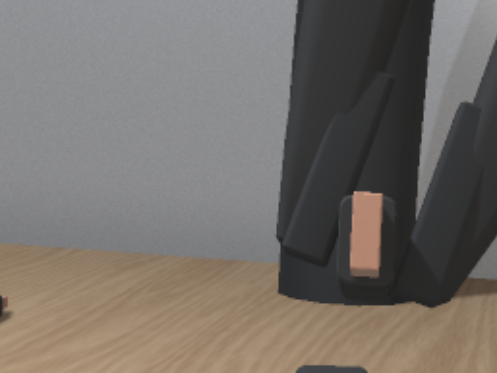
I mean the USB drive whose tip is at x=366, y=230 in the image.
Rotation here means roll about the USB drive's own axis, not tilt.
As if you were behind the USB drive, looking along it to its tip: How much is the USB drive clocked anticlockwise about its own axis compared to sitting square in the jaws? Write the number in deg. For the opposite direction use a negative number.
-17
